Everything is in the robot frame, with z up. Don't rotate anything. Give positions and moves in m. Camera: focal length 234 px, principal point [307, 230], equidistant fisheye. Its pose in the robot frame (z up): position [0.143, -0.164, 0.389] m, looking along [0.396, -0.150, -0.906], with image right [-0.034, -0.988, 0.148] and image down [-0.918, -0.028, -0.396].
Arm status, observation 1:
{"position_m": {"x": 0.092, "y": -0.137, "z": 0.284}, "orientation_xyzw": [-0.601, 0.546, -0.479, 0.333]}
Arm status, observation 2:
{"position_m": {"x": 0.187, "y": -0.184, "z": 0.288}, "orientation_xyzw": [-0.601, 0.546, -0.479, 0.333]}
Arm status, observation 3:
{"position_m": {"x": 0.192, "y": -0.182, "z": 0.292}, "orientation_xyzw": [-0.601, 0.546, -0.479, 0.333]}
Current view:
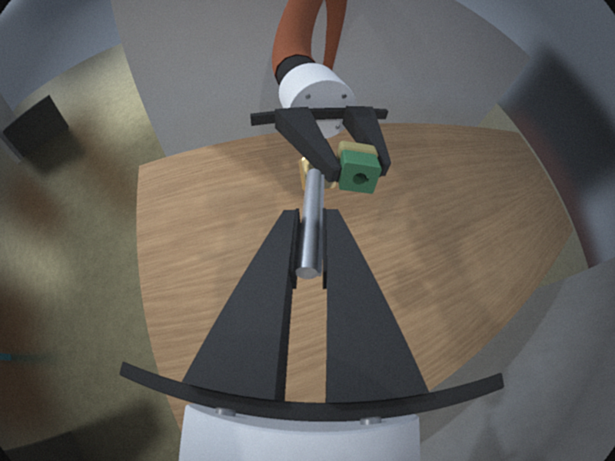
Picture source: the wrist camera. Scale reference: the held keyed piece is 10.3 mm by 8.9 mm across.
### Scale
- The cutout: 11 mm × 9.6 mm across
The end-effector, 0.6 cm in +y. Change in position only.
{"x": 0.000, "y": 0.006, "z": 0.000}
